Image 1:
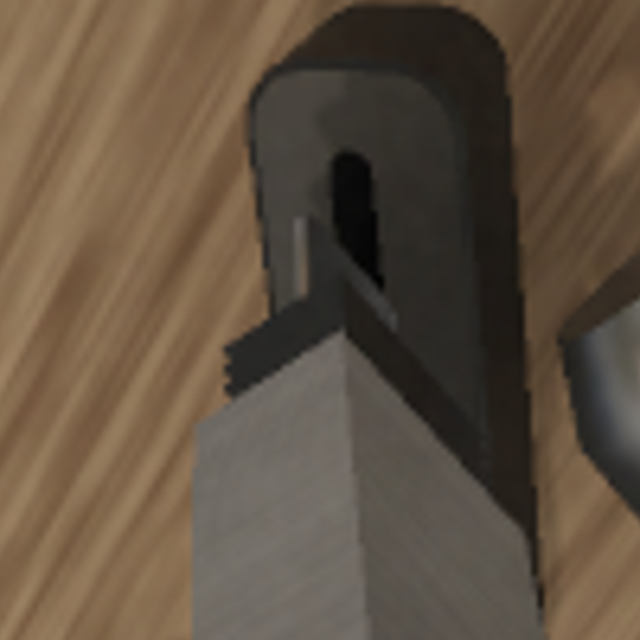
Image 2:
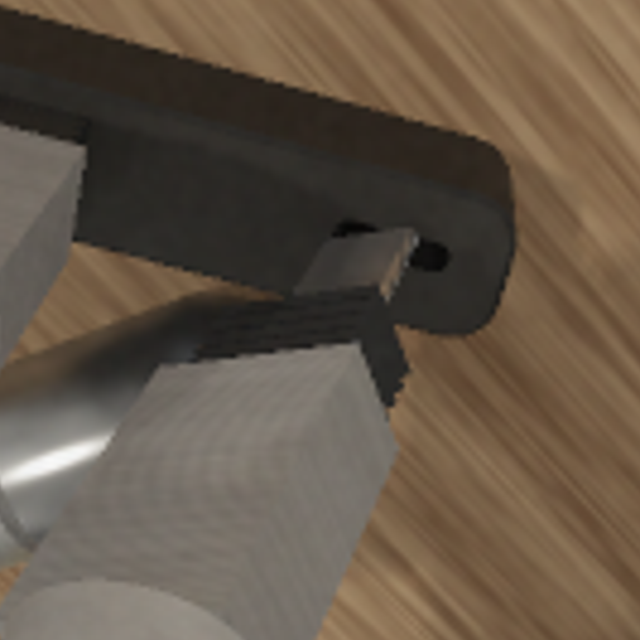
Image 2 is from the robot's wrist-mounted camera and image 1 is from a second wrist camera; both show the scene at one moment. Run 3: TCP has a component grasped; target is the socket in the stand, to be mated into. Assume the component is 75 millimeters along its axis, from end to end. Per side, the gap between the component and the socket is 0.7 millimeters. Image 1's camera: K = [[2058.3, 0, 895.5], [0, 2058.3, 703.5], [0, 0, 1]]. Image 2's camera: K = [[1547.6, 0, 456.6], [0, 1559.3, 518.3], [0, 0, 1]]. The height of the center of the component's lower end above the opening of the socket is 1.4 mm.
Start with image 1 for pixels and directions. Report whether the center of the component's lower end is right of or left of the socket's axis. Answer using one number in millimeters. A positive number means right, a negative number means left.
-0.6
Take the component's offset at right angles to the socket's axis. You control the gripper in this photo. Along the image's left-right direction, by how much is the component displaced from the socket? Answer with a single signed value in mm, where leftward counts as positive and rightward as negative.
+0.6 mm
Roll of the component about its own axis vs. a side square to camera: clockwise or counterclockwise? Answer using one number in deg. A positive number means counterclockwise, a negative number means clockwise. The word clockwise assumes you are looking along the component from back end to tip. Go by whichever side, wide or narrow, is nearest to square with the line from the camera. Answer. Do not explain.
33
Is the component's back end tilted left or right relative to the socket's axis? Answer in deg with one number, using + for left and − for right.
-14
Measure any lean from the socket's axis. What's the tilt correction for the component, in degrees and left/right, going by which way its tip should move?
14° right
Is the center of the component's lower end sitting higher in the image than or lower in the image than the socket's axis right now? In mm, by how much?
Lower, 1.9 mm
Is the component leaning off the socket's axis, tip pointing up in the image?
Yes
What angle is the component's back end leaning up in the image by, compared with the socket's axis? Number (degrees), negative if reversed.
-11
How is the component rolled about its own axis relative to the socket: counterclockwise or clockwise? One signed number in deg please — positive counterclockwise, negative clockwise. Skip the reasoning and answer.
31
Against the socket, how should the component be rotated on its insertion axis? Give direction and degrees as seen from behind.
Clockwise 31°
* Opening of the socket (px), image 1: [356, 232]
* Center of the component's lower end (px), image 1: [345, 267]
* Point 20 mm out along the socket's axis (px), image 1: [277, 335]
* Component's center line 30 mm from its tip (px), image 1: [371, 529]
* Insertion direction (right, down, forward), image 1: [0.00, -0.50, 0.87]
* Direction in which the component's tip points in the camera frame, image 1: [-0.24, -0.64, 0.73]
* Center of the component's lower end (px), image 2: [371, 240]
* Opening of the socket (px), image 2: [391, 246]
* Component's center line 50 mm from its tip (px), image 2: [156, 629]
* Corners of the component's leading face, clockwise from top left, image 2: [324, 239], [413, 226], [418, 240], [330, 253]
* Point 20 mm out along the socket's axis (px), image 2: [382, 334]
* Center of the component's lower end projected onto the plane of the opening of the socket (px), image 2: [372, 234]
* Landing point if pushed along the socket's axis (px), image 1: [350, 260]
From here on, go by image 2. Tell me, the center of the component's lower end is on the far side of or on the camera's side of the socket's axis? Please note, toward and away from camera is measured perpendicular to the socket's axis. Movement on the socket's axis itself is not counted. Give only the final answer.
Camera's side
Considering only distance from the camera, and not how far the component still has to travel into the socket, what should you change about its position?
Move it farther from the camera
